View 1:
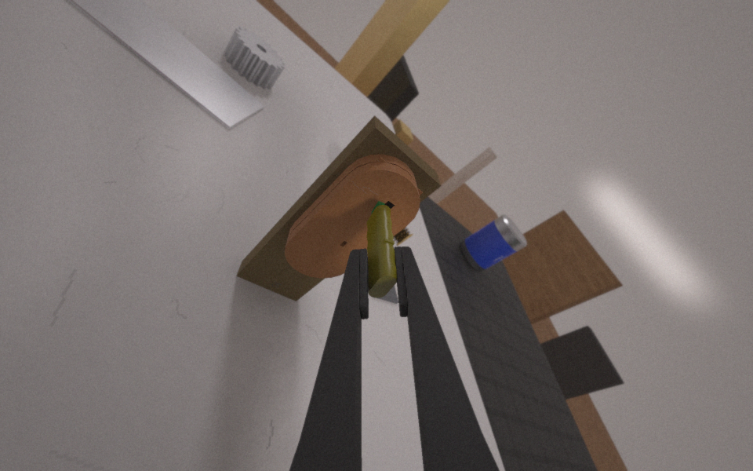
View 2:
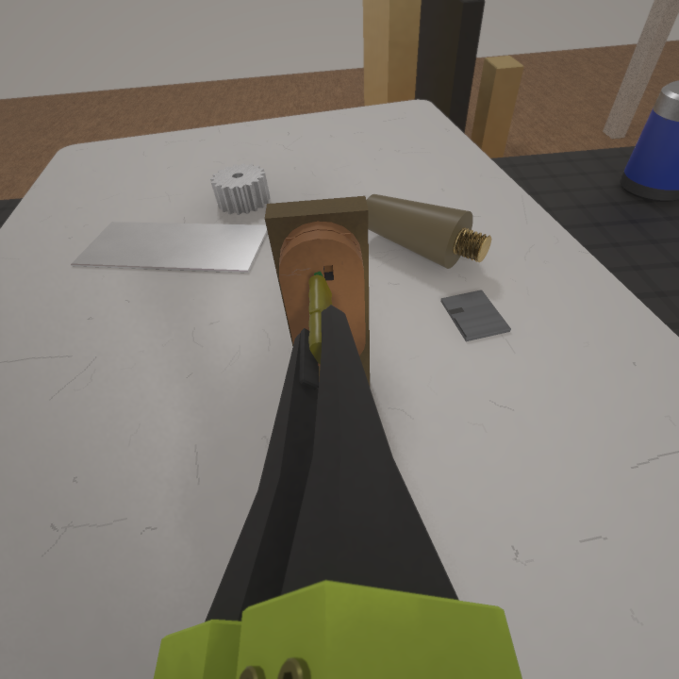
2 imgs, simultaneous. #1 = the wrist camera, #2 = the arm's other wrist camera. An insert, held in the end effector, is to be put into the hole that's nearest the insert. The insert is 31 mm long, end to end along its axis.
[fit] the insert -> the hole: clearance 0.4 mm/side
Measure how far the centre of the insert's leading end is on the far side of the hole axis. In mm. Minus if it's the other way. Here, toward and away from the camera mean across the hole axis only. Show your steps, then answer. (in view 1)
View 1: tip at (377, 207), hole at (385, 208)
View 2: tip at (320, 277), hole at (328, 273)
Let g be the gap along the axis, d the offset away from view 1's camera, and s the offset to the right in view 1
s ≈ -2.4 mm
In view 1 it looks -0.5 mm out along the axis: 0.63 g + 0.78 d + 0.02 s = -0.5
In view 2 it looks -2.6 mm across the axis (right is positive): 0.76 d + 0.65 s = -2.6
Solving: g = 1.0 mm, d = -1.4 mm
Final answer: -1.4
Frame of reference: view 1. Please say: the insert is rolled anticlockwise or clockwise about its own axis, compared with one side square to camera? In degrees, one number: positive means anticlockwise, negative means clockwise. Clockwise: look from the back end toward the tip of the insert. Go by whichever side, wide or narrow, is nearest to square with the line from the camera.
-30
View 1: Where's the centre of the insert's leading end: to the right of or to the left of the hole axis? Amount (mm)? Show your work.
Tip at (377, 207), hole at (385, 208)
Gap along the axis ≈ 1.0 mm
Pushed straight in, it lands at (377, 205)
Its miss has a component of 7.4 px to the left
Scale that way ≈ 3.13 px/mm
Offset = 7.4 / 3.13 = 2.4 mm
Final answer: 2.4 mm left
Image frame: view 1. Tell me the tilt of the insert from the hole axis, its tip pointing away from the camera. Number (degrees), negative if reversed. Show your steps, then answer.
Tip at (377, 207)
30 mm back along its center line: (382, 284)
If it were straight, that would be at (382, 284)
The difference has a component of 0.5 px further from the camera
At about 2.5 px/mm, that's 0.5 / 2.5 = 0.2 mm
Its back end leans asin(0.2 / 30) = 0° that way
Final answer: 0
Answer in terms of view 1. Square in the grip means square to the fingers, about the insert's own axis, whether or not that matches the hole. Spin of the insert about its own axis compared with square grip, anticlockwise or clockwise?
Clockwise
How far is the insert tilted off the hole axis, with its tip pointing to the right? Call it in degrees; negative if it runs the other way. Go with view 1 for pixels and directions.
0
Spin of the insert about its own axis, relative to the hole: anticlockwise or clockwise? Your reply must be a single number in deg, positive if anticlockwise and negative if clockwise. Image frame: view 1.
16
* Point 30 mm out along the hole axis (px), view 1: (392, 284)
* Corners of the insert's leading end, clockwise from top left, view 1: (378, 200), (384, 202), (377, 214), (371, 211)
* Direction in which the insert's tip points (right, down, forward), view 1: [-0.03, -0.70, 0.72]
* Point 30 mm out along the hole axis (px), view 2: (332, 346)
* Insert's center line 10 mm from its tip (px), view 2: (320, 299)
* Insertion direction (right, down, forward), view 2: [-0.05, -0.73, 0.68]
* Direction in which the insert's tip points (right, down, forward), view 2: [-0.05, -0.73, 0.68]
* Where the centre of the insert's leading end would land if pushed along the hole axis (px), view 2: (320, 275)
